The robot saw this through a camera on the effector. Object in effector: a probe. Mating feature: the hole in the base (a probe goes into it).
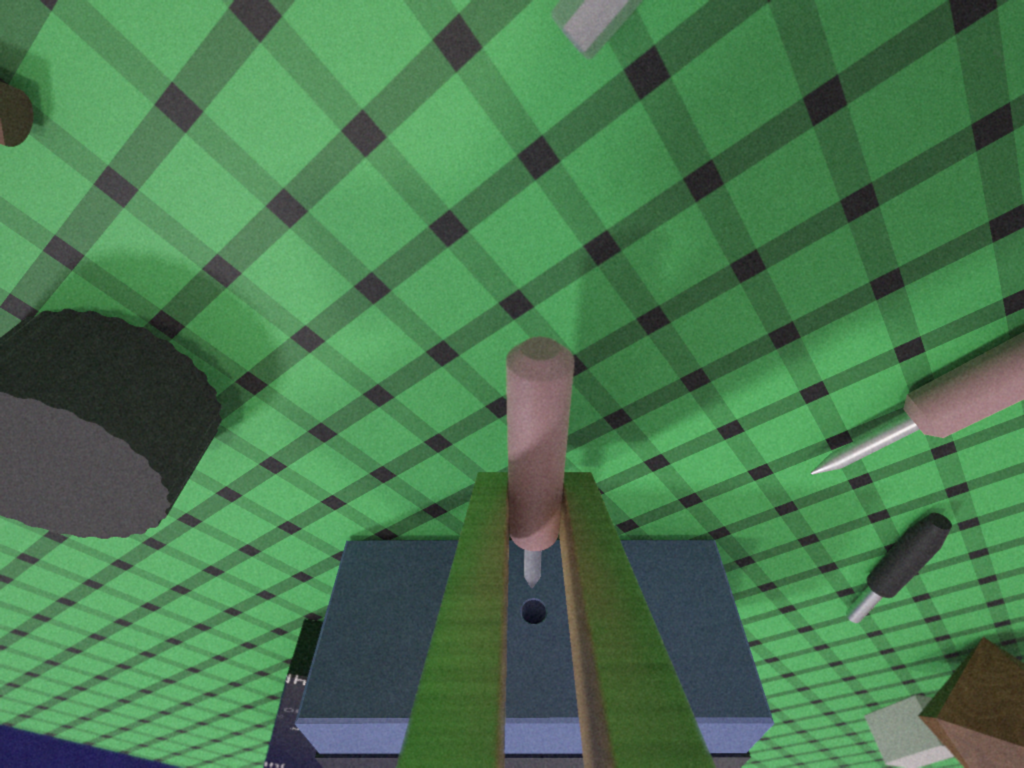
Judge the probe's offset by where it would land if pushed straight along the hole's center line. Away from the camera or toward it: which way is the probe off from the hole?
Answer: away
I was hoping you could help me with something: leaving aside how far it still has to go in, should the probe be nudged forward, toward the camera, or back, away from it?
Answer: forward
